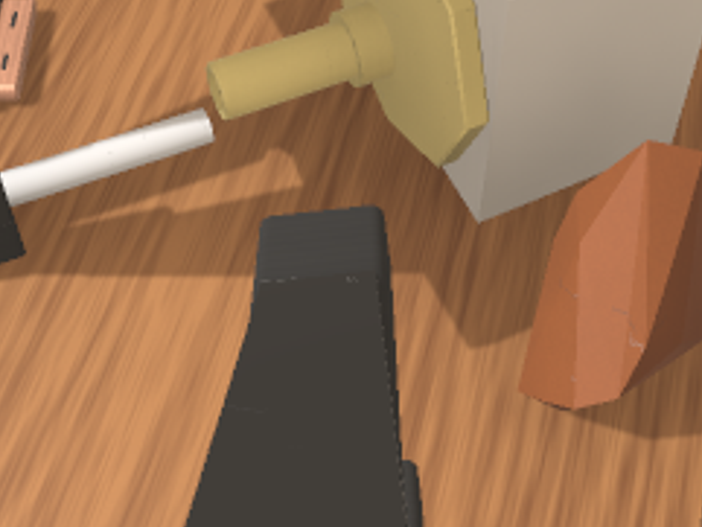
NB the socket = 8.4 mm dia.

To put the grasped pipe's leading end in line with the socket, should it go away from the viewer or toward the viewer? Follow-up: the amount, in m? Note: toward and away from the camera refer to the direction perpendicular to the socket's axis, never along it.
Hard to tell from this view: probably between 0.0160 m toward and 0.0020 m toward. A closer look or another angle would help.
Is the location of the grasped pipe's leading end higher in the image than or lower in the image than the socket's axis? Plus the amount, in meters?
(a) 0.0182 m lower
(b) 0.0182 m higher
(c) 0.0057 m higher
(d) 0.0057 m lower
d
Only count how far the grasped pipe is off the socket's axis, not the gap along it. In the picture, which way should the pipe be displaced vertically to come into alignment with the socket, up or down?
Up
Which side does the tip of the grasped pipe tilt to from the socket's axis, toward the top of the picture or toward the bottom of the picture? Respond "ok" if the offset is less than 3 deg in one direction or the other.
ok
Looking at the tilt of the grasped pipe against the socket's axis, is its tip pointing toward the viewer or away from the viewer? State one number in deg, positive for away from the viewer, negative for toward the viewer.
0
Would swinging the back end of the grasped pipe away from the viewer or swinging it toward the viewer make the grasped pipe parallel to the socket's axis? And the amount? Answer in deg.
0 deg
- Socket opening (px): (215, 92)
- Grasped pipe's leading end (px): (207, 124)
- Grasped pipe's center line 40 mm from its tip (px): (17, 185)
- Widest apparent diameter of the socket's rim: 42 px
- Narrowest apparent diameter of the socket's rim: 7 px
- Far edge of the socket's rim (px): (212, 93)
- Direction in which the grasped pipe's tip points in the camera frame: [0.92, -0.28, 0.28]
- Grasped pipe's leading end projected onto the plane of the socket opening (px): (219, 121)
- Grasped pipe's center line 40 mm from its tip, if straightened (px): (17, 185)
